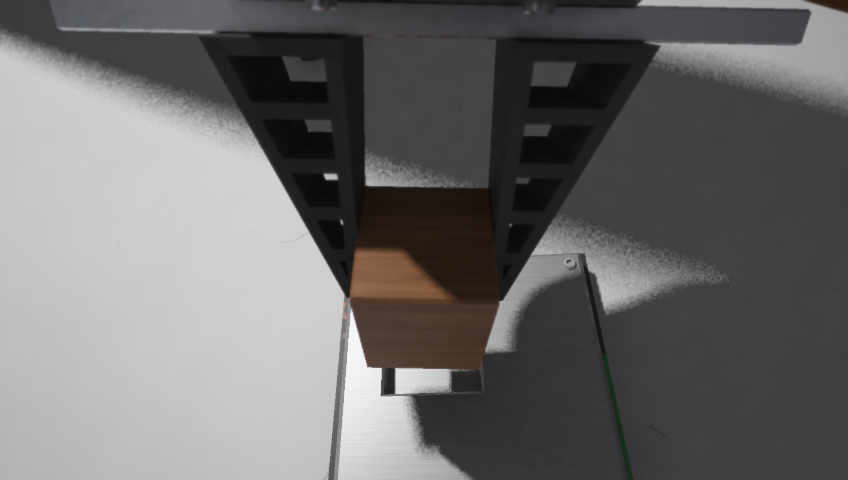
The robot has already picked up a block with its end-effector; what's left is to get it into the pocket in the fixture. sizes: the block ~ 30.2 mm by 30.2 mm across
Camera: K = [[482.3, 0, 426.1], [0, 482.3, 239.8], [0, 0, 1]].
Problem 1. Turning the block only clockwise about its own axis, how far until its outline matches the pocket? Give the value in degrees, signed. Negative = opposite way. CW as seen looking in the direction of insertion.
-2

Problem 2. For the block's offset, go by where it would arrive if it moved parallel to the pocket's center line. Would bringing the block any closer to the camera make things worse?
Yes

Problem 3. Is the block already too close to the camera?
Yes

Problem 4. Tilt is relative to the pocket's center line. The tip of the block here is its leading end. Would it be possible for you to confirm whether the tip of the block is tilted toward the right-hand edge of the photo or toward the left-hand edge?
It is tilted toward the left-hand edge.

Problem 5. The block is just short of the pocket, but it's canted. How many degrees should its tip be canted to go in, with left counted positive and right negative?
-6°

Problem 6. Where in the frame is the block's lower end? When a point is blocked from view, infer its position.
(424, 318)

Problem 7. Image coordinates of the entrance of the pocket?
(431, 344)

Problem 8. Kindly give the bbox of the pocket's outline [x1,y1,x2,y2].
[383, 299, 481, 393]

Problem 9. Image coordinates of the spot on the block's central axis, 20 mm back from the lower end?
(424, 285)

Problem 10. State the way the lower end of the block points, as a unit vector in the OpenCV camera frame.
[-0.01, 0.55, 0.84]

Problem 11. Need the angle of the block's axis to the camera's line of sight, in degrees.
24

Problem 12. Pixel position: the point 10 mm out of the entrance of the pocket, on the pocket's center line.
(429, 334)

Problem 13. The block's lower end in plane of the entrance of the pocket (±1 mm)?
no

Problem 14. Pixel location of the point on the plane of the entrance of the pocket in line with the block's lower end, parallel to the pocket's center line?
(432, 355)
